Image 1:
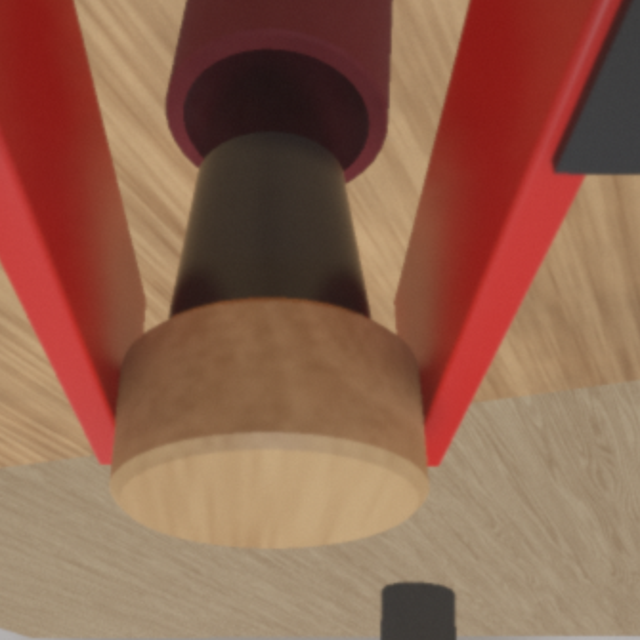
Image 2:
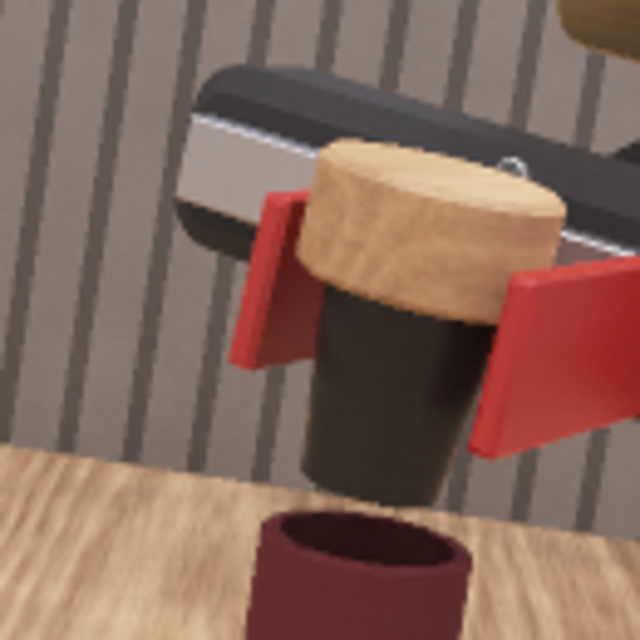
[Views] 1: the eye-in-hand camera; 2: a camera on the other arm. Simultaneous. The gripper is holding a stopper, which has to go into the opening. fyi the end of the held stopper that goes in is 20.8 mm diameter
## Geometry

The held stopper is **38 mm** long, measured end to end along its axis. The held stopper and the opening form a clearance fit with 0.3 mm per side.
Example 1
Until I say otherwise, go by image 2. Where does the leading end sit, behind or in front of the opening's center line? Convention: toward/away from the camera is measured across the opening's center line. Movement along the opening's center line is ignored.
In front
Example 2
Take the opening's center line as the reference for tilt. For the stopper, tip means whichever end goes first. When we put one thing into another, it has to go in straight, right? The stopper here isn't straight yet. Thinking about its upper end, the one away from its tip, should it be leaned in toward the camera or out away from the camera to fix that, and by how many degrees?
Out away from the camera, 3 degrees.
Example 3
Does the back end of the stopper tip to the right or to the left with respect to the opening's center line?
Right
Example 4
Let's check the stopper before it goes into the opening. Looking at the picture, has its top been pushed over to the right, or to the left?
Right
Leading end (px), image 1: [270, 186]
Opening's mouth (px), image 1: [275, 126]
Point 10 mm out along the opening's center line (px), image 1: [267, 193]
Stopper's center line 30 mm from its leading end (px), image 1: [269, 427]
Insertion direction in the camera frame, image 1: [0.10, -0.88, 0.46]
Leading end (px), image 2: [369, 483]
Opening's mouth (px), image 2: [367, 538]
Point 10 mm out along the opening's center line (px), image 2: [380, 457]
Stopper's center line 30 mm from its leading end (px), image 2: [428, 238]
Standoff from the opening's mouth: 7 mm
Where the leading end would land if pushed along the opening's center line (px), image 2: [360, 541]
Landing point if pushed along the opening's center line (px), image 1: [276, 139]
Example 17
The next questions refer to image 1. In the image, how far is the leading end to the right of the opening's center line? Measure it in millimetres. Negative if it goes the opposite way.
0
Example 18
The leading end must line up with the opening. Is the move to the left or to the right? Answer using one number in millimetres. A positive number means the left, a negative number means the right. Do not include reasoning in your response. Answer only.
0
